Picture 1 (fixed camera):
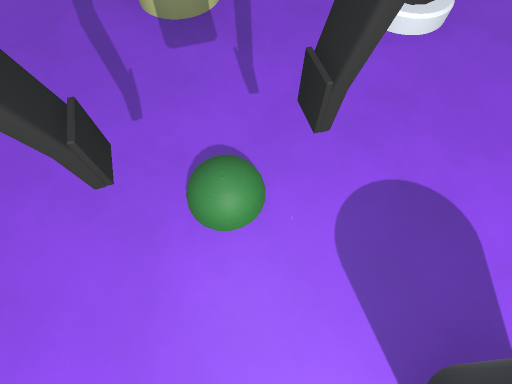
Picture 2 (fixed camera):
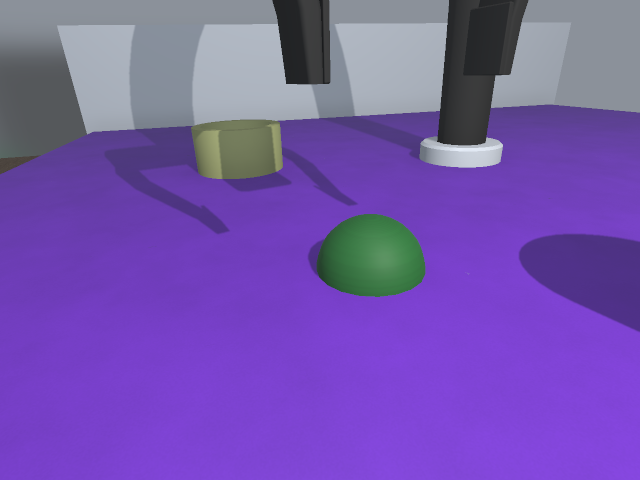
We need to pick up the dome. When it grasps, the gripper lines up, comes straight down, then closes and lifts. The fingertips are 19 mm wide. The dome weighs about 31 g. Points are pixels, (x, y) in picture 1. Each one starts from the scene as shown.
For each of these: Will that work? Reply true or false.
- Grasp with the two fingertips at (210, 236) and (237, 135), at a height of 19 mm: false
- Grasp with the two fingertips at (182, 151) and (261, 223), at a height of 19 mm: false
